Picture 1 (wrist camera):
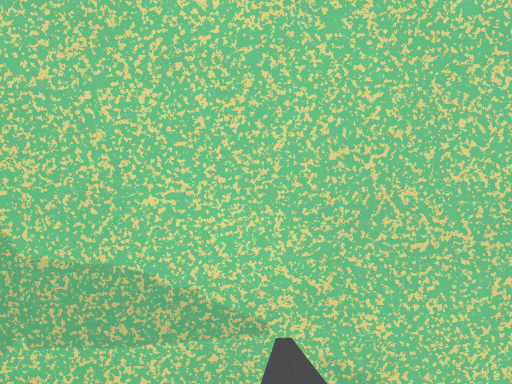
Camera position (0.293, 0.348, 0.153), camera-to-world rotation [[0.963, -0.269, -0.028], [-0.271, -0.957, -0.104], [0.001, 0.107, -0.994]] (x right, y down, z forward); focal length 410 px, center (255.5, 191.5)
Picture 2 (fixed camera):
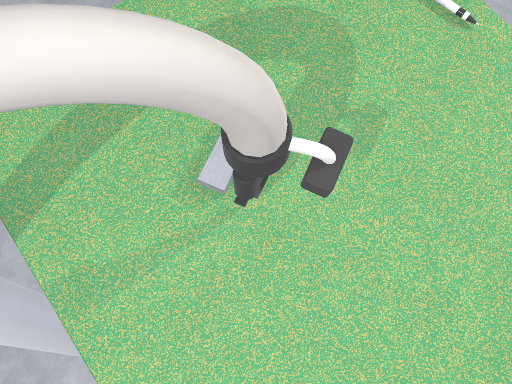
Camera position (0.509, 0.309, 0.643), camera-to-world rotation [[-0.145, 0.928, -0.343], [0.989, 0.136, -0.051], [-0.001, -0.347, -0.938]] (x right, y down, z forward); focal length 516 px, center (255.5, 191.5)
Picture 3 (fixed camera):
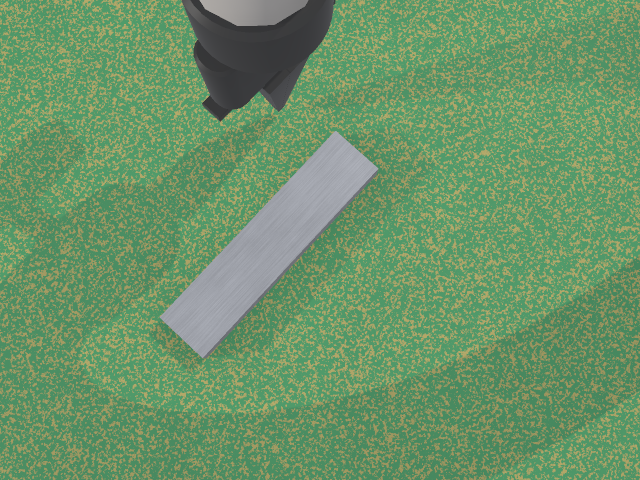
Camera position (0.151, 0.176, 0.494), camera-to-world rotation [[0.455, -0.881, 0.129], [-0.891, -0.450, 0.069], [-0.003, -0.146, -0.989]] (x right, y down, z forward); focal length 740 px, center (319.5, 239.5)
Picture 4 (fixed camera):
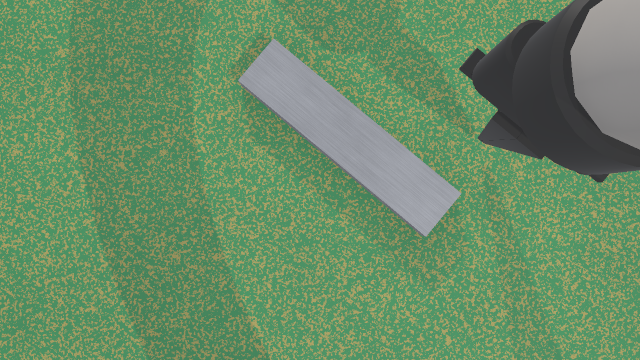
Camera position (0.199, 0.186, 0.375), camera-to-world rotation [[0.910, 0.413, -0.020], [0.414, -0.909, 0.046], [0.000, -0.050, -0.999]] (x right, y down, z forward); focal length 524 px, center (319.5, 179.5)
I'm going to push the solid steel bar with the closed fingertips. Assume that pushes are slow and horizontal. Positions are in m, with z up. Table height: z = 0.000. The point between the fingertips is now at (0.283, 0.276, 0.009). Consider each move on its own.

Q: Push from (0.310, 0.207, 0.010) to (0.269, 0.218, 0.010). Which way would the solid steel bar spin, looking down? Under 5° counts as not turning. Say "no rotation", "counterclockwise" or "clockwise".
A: no rotation

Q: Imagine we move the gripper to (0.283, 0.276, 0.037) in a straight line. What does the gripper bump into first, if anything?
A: Nothing

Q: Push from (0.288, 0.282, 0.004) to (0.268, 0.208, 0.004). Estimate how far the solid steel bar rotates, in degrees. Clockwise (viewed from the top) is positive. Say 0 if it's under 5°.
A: 17
